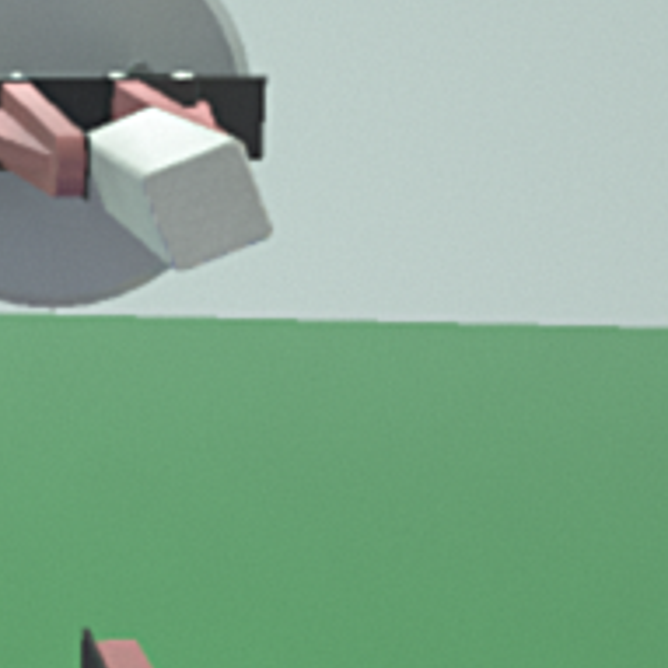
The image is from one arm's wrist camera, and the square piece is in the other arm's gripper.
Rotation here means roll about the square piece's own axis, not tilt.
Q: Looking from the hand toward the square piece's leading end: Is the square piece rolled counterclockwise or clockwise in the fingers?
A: clockwise
